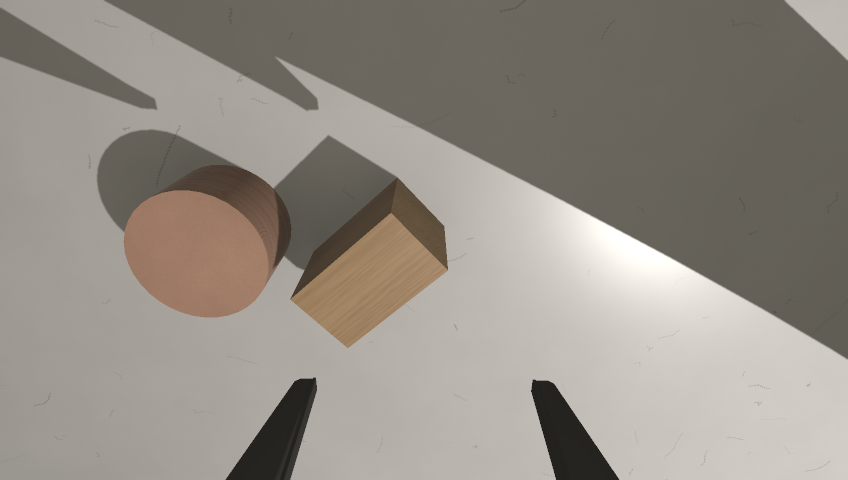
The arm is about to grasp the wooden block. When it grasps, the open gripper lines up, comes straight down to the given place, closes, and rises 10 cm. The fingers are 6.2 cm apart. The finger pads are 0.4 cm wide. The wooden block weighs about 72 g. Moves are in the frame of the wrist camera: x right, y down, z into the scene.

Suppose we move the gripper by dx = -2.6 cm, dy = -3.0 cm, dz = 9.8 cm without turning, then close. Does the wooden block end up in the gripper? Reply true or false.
true

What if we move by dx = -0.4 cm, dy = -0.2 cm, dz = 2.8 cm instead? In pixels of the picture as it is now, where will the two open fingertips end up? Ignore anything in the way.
(323, 354) and (502, 355)

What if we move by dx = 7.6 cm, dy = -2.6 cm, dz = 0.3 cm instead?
(576, 291) and (787, 293)

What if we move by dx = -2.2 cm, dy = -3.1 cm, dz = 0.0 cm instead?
(238, 276) and (453, 278)

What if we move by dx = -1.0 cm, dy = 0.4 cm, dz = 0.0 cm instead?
(282, 396) and (497, 398)

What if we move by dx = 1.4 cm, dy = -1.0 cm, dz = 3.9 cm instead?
(378, 324) and (546, 325)

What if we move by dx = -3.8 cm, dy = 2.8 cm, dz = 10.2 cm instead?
(286, 377) and (409, 378)

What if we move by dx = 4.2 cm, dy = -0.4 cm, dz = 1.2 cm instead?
(457, 357) and (655, 359)
